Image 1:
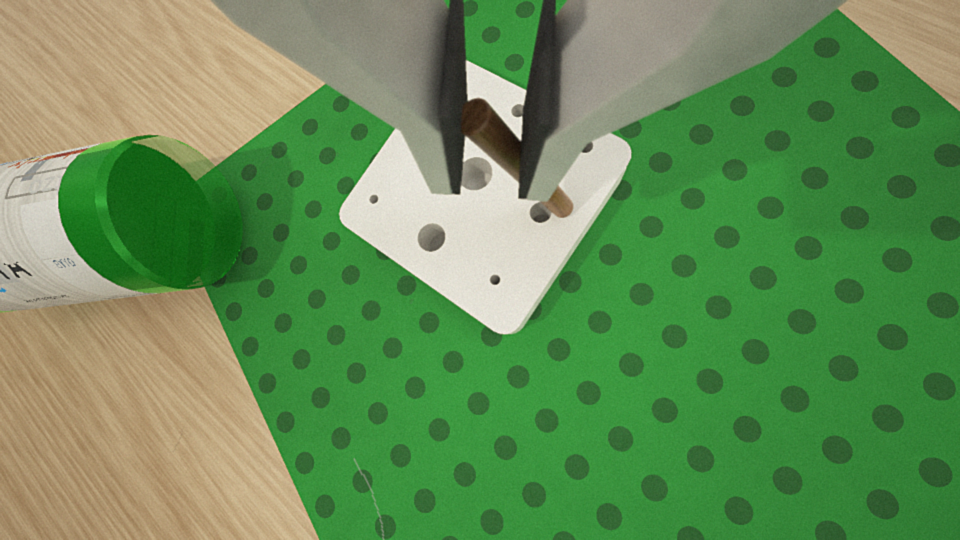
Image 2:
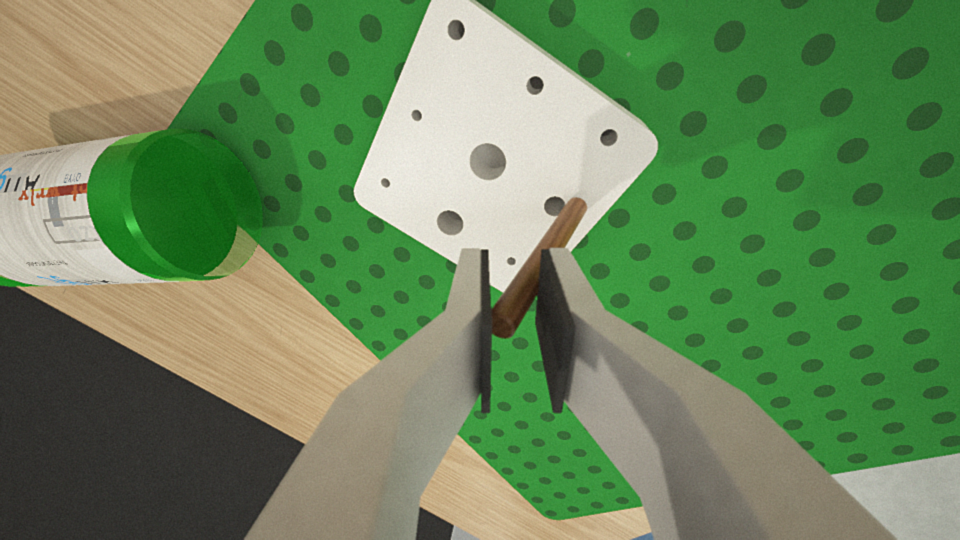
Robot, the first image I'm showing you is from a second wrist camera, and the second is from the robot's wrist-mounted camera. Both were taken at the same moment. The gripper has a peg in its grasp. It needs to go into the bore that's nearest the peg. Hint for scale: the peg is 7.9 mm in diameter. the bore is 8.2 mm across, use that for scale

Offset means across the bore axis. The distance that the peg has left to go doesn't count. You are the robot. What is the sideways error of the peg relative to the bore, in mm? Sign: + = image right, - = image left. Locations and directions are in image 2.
+8 mm

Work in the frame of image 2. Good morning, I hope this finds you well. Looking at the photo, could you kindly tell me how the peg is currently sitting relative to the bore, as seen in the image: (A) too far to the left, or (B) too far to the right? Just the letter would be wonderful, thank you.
B

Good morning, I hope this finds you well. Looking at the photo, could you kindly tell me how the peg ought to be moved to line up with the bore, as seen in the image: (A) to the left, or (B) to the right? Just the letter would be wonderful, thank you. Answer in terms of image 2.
A

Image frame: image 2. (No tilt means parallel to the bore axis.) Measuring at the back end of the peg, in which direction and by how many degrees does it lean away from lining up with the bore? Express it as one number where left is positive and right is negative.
+16°
